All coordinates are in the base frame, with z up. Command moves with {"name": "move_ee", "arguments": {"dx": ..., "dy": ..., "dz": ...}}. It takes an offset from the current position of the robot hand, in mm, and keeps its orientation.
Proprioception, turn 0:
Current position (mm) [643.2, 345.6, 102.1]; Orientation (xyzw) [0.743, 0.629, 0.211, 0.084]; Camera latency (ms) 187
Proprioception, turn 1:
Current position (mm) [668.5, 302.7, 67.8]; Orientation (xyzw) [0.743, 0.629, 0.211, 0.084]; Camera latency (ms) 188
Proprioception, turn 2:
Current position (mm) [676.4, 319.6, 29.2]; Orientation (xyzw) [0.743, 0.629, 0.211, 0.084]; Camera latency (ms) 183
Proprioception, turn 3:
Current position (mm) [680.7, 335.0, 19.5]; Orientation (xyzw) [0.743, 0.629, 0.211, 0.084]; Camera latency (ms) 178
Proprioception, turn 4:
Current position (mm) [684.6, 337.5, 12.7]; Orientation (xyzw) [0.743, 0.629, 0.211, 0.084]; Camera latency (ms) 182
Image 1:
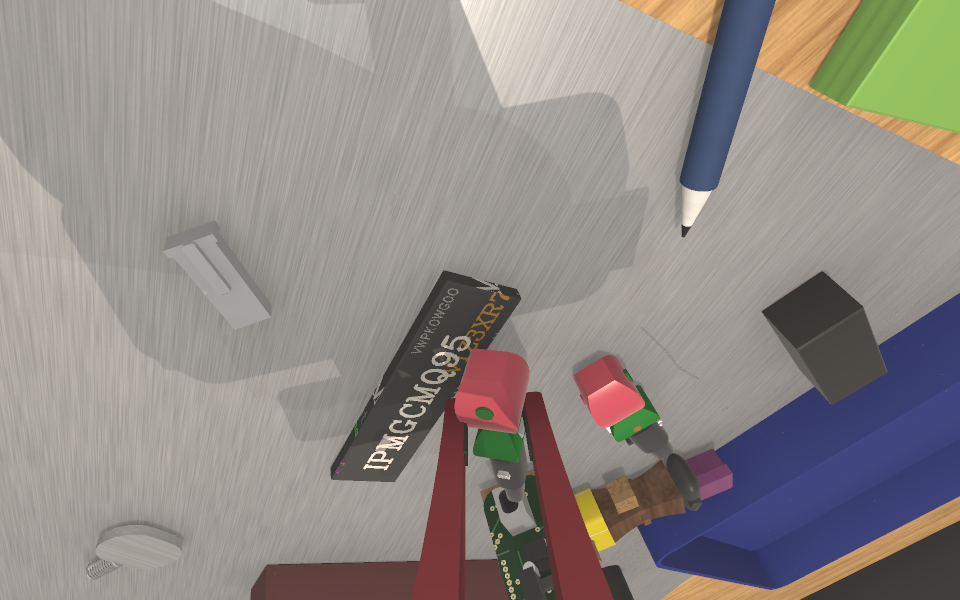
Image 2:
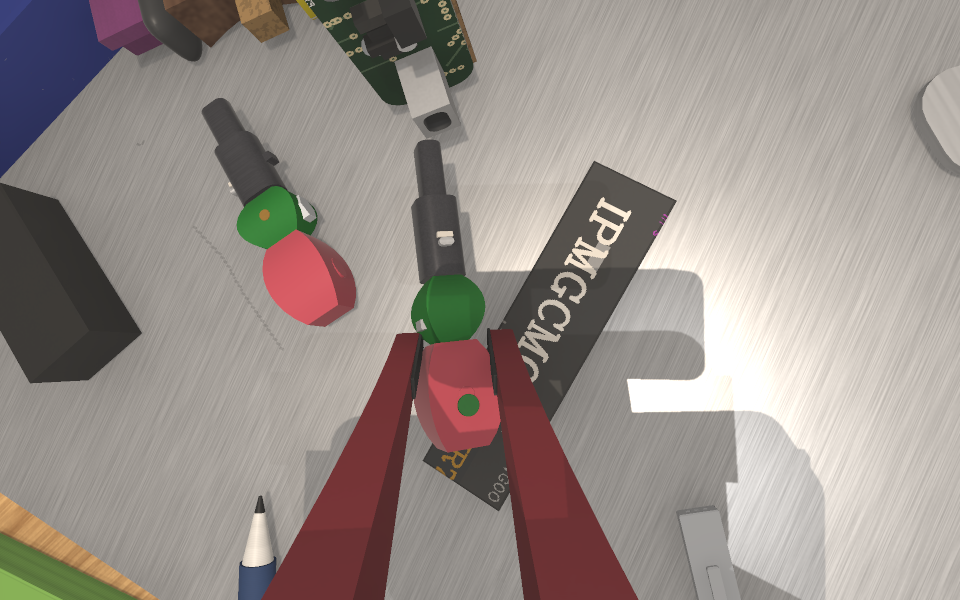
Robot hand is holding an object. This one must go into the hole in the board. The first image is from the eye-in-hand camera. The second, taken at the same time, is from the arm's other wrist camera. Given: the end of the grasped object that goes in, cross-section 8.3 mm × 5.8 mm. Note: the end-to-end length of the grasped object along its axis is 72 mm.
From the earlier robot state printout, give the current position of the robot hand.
[684.6, 337.5, 12.7]
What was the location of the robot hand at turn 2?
[676.4, 319.6, 29.2]
